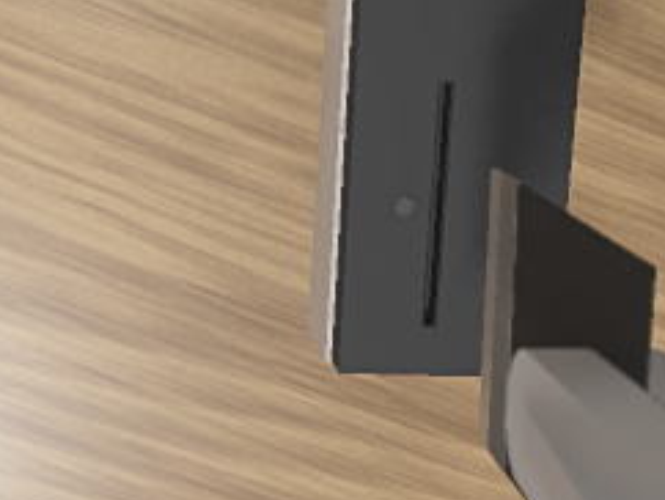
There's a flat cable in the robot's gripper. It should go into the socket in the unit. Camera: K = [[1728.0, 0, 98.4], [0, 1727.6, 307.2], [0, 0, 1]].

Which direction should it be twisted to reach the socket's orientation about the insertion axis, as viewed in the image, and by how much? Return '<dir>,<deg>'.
clockwise,2
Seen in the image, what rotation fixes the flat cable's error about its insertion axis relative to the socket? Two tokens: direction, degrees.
clockwise 2
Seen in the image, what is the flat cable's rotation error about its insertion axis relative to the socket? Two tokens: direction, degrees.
anticlockwise 2
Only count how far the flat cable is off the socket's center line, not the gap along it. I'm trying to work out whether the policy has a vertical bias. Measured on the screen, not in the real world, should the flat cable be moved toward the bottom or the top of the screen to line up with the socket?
Top
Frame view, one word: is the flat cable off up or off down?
down
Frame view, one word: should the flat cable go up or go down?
up
